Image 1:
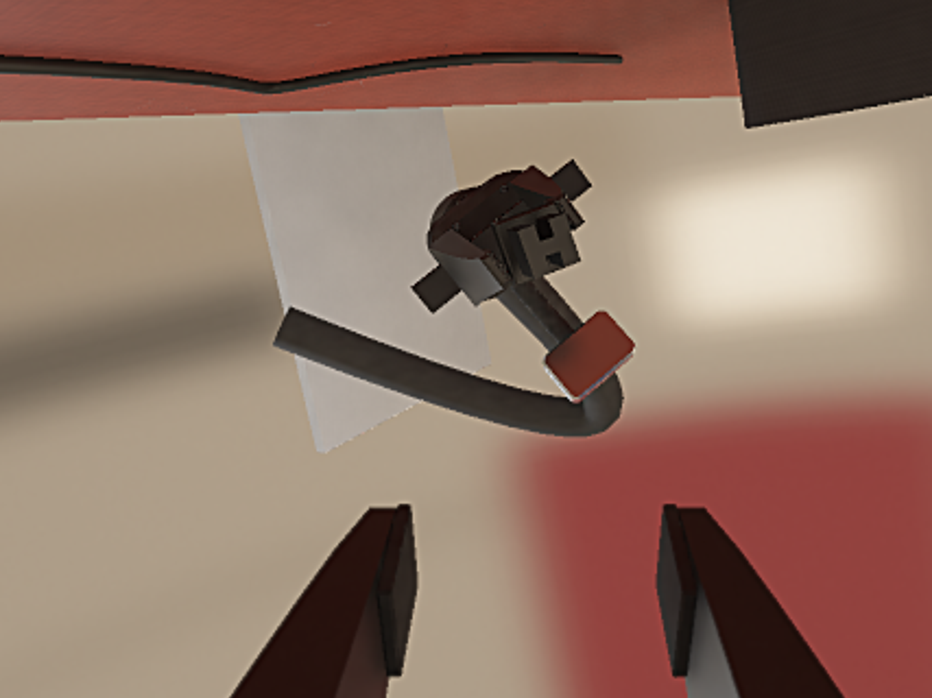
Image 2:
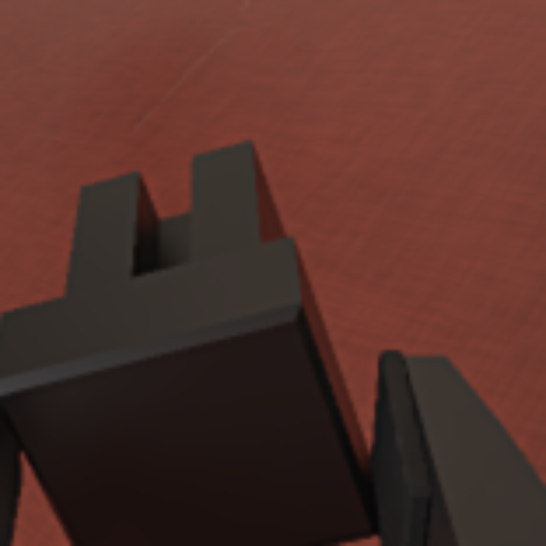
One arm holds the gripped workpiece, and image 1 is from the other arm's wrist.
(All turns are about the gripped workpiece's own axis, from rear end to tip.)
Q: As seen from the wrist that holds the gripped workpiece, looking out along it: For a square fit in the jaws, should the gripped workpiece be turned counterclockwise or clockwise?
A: Clockwise
